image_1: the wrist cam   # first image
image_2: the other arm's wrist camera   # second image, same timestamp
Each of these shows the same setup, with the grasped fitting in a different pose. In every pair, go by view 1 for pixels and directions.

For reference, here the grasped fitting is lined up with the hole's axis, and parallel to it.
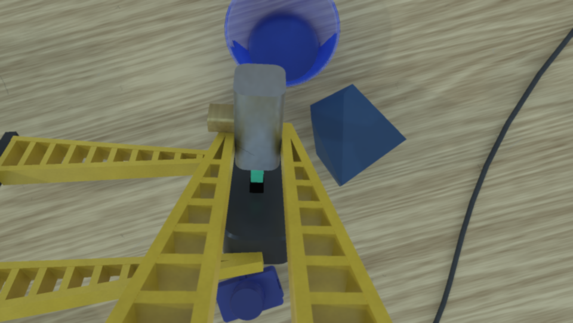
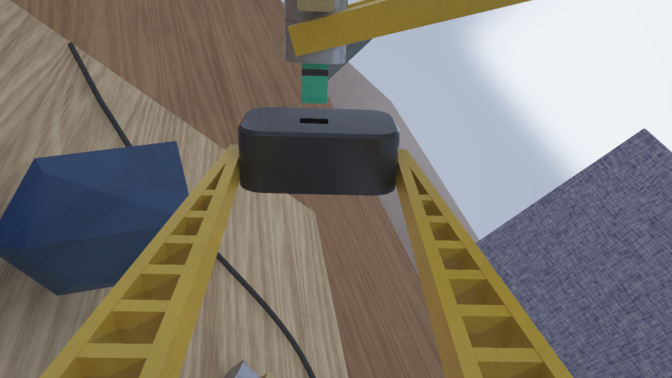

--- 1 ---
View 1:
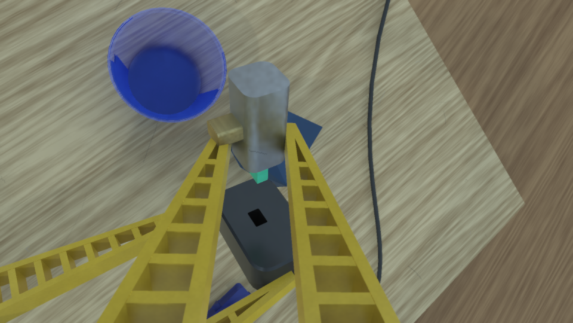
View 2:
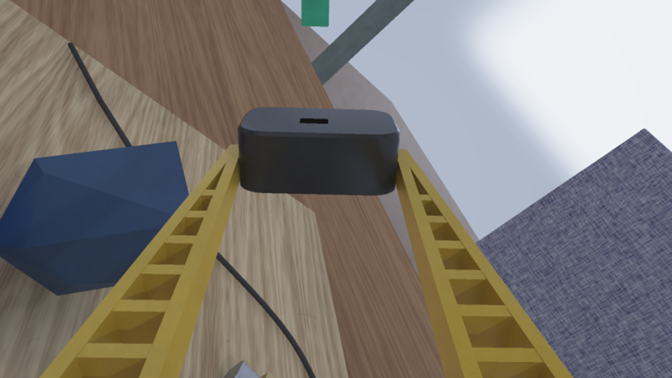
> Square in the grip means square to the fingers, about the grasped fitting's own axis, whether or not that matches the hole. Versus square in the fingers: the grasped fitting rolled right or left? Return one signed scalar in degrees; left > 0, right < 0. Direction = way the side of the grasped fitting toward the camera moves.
-30
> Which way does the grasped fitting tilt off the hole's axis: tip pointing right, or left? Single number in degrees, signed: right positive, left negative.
0
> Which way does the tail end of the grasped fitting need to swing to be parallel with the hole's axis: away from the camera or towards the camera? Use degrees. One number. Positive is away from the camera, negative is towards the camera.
0
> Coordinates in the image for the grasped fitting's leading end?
(258, 175)
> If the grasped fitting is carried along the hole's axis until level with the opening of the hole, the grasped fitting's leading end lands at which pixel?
(257, 217)

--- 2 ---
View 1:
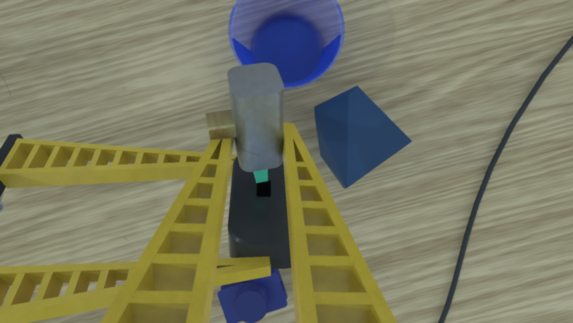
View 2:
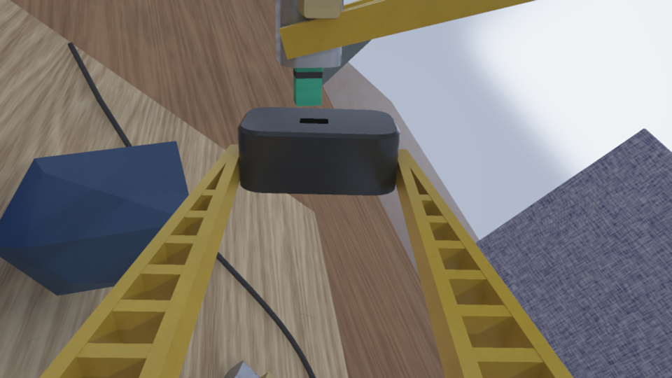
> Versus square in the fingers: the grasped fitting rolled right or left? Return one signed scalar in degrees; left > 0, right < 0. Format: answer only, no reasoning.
-13
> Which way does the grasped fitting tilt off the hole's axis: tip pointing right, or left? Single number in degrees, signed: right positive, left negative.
4
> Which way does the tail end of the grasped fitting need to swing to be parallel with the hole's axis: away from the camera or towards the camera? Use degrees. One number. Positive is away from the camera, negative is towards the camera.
0
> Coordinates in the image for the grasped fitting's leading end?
(260, 175)
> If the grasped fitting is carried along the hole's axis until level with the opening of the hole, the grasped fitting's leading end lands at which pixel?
(259, 184)

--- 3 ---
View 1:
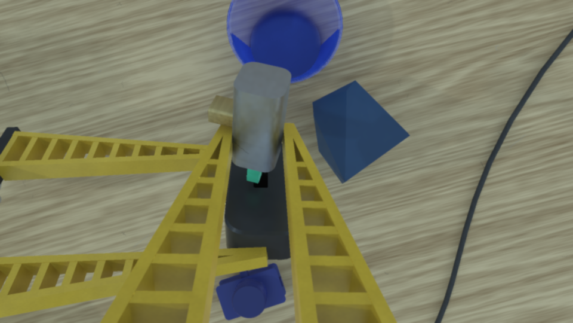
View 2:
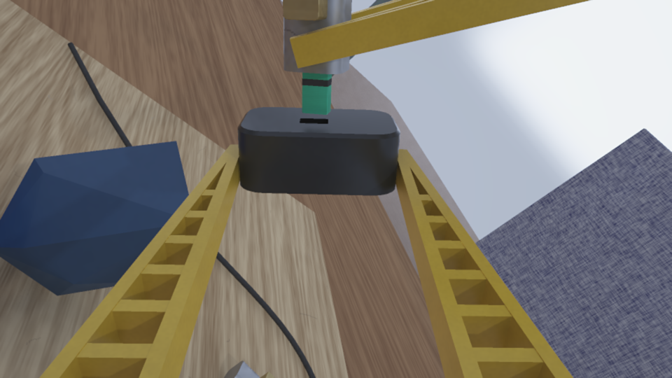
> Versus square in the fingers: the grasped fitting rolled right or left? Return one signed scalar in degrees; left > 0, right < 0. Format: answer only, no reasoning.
14
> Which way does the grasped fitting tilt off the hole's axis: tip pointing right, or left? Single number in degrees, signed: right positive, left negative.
-2
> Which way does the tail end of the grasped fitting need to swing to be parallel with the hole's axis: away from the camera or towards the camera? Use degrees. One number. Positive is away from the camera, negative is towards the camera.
0
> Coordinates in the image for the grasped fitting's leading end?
(254, 175)
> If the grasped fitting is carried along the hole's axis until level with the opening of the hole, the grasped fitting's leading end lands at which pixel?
(254, 180)
